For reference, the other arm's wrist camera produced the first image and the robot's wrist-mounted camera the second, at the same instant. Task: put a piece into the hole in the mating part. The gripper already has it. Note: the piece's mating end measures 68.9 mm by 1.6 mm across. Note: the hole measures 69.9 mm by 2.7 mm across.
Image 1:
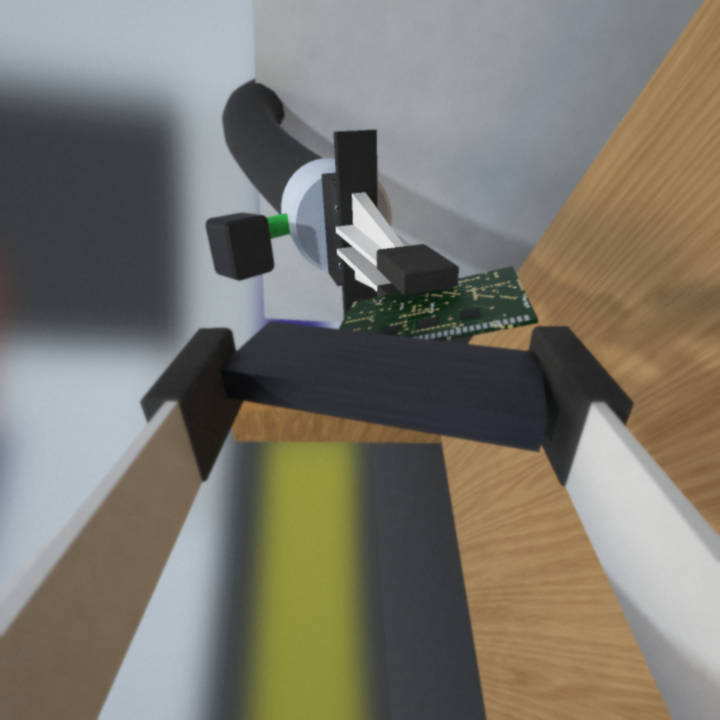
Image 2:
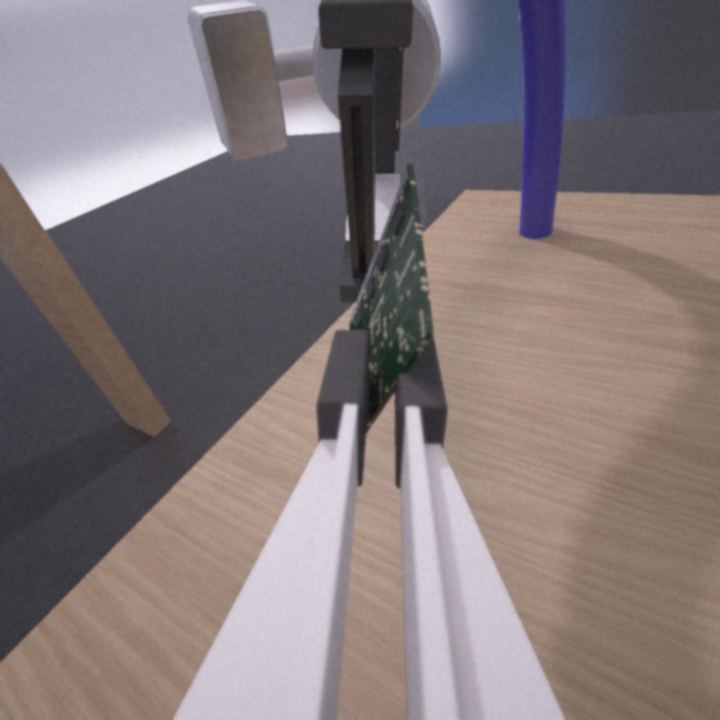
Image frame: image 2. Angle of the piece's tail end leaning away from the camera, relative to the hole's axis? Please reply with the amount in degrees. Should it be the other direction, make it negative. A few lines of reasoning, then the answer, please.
Leading end at [375, 258]
50 mm back along its center line: [378, 392]
If it were straight, that would be at [371, 401]
The difference has a component of 8.0 px toward the camera
At about 1.34 px/mm, that's 8.0 / 1.34 = 6.0 mm
Its tail end leans asin(6.0 / 50) = 7° that way, so its leading end points away from the camera
Answer: -7
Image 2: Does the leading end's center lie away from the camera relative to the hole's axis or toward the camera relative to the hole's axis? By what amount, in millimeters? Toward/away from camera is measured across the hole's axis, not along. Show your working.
Image 2: leading end at [375, 258], hole at [360, 210]
Image 1: leading end at [422, 343], hole at [392, 349]
Let g be the gap along the axis, d the offset away from image 2's camera, and s the offset to the right in image 2
s ≈ 5.6 mm
In image 2 it looks 14.6 mm out along the axis: 0.7 g + 0.71 d - 0.02 s = 14.6
In image 1 it looks 7.5 mm across the axis (right is positive): 0.91 d + 0.41 s = 7.5
Solving: g = 15.2 mm, d = 5.7 mm
Answer: away, 5.7 mm
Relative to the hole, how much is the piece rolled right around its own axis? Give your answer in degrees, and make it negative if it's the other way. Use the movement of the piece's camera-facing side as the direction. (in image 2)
16
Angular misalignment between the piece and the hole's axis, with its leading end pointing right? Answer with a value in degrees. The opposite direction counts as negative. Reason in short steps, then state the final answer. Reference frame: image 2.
Leading end at [375, 258]
50 mm back along its center line: [378, 392]
If it were straight, that would be at [371, 401]
The difference has a component of 6.9 px right
At about 3.71 px/mm, that's 6.9 / 3.71 = 1.9 mm
Its tail end leans asin(1.9 / 50) = 2° that way, so its leading end points left
Answer: -2
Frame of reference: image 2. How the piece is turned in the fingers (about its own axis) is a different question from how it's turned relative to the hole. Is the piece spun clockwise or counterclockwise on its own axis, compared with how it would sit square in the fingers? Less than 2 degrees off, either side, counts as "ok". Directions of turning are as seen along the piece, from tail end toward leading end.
clockwise
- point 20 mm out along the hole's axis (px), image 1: [407, 319]
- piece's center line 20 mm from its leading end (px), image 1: [425, 318]
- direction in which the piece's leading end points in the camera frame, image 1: [-0.18, 0.47, -0.86]
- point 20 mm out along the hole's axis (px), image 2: [357, 257]
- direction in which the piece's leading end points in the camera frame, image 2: [0.00, -0.84, 0.54]
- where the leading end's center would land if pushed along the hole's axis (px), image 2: [376, 223]
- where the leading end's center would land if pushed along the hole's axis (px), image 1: [413, 367]
